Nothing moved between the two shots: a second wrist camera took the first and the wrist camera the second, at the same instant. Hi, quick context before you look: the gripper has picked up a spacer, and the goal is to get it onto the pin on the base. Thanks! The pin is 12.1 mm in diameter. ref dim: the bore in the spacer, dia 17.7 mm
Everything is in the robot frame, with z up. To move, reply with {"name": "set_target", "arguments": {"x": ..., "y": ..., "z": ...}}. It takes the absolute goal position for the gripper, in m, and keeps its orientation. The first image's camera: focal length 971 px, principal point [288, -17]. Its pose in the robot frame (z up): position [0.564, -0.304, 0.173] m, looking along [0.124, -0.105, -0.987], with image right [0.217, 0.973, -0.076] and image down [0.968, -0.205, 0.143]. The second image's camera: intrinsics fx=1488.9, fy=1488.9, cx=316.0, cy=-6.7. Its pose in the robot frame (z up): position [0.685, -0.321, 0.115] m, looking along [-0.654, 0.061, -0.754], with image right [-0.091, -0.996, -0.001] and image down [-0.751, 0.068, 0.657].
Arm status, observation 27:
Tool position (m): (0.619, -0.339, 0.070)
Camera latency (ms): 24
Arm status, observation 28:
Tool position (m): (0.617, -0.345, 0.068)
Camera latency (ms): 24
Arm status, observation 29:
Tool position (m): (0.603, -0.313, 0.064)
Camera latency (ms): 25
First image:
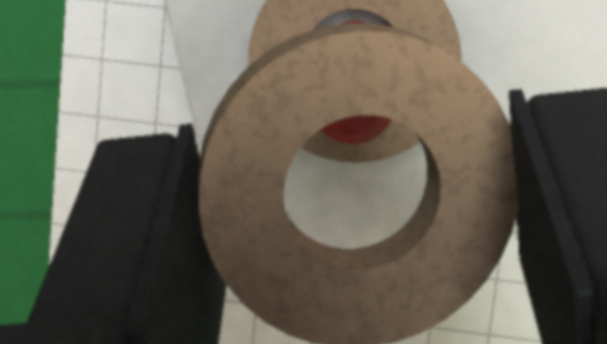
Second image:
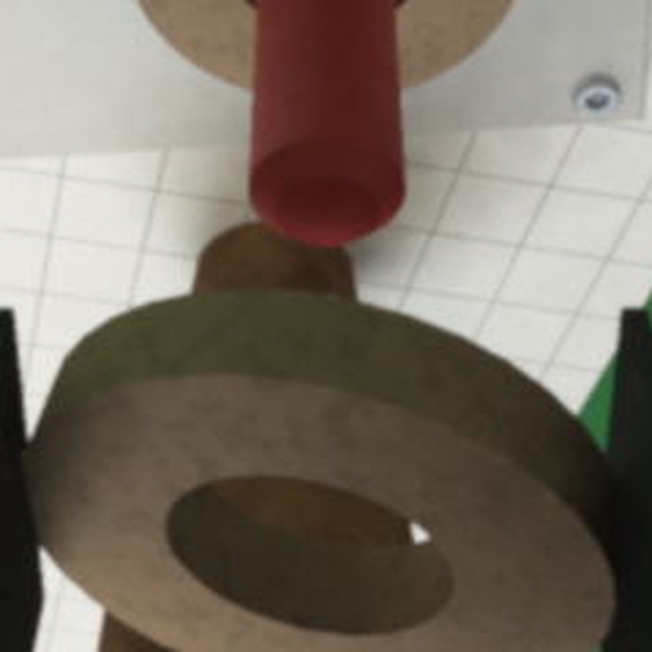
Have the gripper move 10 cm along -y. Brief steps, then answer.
Now at (0.603, -0.313, 0.064)
Move by (0.000, -0.100, 0.000)
x: 0.603 + 0.000 = 0.603
y: -0.313 - 0.100 = -0.413
z: 0.064 + 0.000 = 0.064
So: {"name": "set_target", "arguments": {"x": 0.603, "y": -0.413, "z": 0.064}}
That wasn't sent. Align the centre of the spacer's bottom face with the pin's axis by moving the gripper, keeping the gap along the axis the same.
{"name": "set_target", "arguments": {"x": 0.601, "y": -0.313, "z": 0.064}}
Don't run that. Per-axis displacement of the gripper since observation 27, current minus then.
(-0.016, 0.026, -0.006)
